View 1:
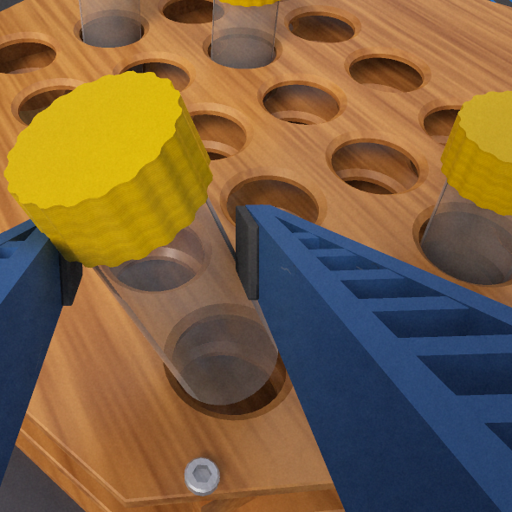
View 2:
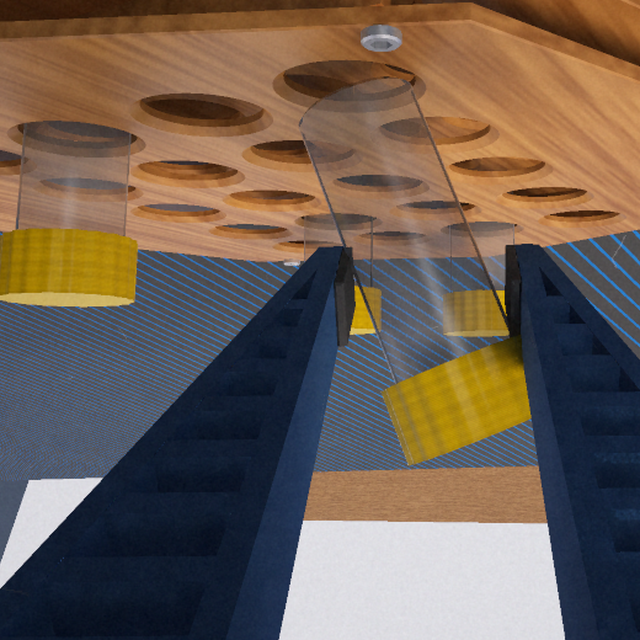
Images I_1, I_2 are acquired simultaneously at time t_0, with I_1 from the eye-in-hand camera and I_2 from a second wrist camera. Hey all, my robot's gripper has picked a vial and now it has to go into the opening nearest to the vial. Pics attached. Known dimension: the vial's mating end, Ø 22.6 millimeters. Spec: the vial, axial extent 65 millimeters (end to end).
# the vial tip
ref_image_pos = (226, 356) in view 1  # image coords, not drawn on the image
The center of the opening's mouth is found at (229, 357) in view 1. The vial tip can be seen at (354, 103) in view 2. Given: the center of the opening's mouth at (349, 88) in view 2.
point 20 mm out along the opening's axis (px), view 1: (235, 302)
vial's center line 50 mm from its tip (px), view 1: (132, 202)
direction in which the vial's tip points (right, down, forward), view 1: [0.37, 0.65, 0.66]
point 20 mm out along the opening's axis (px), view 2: (348, 190)
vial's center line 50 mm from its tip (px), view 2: (452, 353)
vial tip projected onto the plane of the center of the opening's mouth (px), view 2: (354, 84)
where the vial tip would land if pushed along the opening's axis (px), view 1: (225, 366)
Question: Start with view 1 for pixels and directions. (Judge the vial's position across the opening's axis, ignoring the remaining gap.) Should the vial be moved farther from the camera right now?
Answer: Yes
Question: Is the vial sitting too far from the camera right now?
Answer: No
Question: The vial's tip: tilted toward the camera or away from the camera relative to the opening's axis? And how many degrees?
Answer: away, 4°
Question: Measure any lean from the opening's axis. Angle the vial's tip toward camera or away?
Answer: toward
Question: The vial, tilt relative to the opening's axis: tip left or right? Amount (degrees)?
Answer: right, 20°
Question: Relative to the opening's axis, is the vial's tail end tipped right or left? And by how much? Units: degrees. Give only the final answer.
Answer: left, 20°
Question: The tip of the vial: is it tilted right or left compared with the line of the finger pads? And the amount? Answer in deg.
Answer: right, 21°
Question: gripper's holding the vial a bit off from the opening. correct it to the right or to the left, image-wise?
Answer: to the right
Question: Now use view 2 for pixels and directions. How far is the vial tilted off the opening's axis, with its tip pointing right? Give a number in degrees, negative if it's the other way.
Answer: -21
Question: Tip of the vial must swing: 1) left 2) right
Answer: 2
